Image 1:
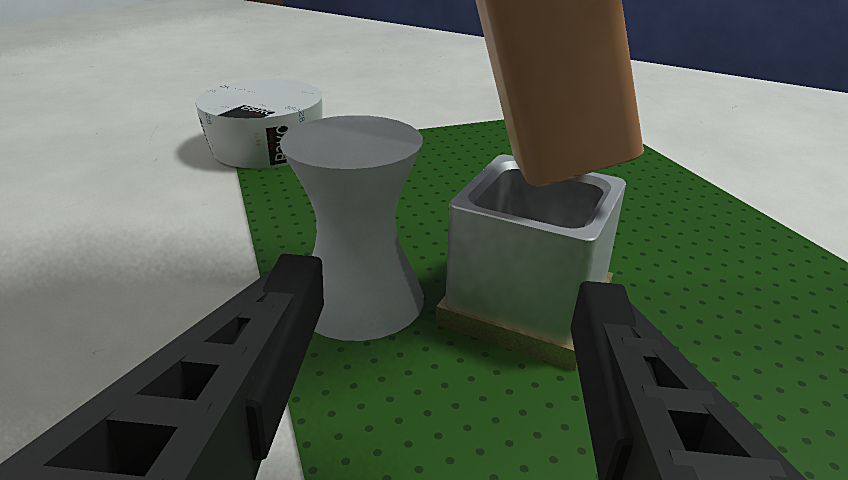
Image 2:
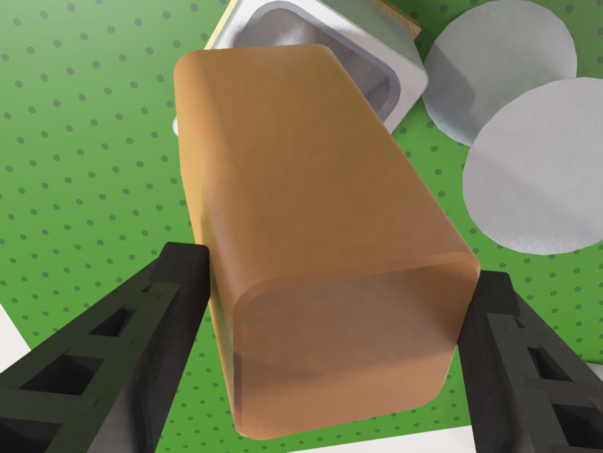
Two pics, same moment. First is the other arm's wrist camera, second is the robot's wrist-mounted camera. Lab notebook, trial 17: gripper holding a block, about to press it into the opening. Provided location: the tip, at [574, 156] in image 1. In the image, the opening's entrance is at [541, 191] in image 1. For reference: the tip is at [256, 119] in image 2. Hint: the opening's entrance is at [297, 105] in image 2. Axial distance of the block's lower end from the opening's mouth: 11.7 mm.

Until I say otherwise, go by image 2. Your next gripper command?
Tilt the block's tail end 18 degrees to the left and 5 degrees nearer to the camera, pivoting on its tip. Turn it 30 degrees clockwise, as seen from its tail end. Shift the block 8 mm to the right. Then slide it straight in.
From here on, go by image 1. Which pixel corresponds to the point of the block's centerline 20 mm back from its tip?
[561, 90]
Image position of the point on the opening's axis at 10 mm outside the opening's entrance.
[544, 160]
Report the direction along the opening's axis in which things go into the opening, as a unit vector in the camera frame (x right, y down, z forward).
[-0.01, 0.86, 0.52]
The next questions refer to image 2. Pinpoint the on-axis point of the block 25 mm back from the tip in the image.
[285, 190]
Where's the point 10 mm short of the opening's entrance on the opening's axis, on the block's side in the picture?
[295, 124]
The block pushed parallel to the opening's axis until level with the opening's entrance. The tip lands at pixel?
[260, 98]
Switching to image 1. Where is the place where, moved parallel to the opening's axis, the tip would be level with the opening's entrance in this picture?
[568, 192]
